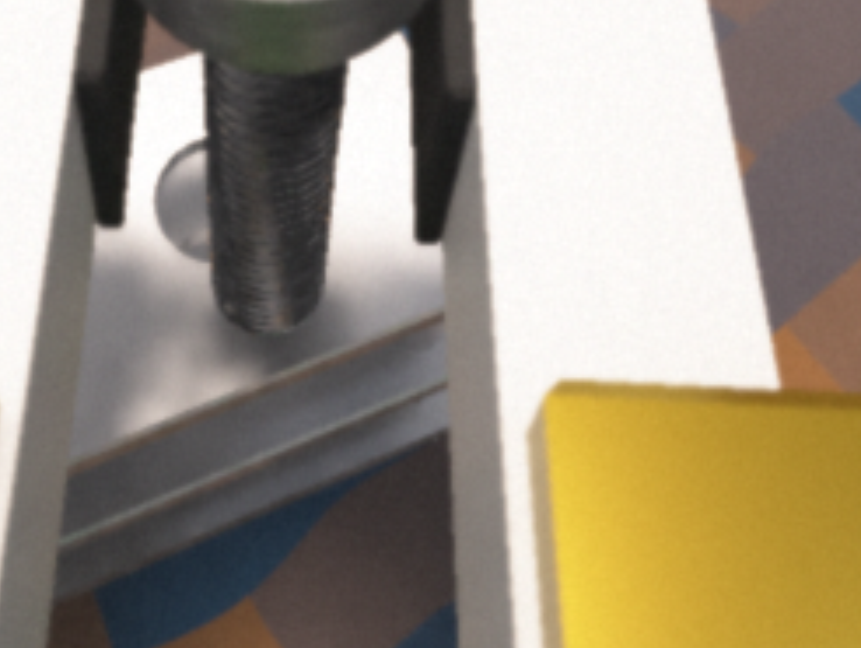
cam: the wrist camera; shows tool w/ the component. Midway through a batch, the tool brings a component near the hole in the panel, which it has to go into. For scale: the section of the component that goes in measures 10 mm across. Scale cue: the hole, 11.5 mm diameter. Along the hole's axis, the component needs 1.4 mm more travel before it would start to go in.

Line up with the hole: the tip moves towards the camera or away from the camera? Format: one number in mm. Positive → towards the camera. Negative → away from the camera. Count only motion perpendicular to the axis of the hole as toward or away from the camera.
-7.4

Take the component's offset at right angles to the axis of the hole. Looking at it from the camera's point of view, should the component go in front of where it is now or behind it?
behind

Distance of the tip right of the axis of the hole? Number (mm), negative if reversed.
4.4

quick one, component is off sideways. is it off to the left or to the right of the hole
to the right

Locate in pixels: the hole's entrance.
[217, 197]

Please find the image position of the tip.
[267, 277]

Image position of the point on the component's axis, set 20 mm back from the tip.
[271, 176]

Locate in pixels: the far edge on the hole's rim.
[218, 135]

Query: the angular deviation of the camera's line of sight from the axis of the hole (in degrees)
23

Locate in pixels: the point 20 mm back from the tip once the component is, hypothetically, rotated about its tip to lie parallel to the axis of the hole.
[271, 177]

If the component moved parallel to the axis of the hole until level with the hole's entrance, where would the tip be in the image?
[267, 283]

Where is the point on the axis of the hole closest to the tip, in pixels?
[217, 190]
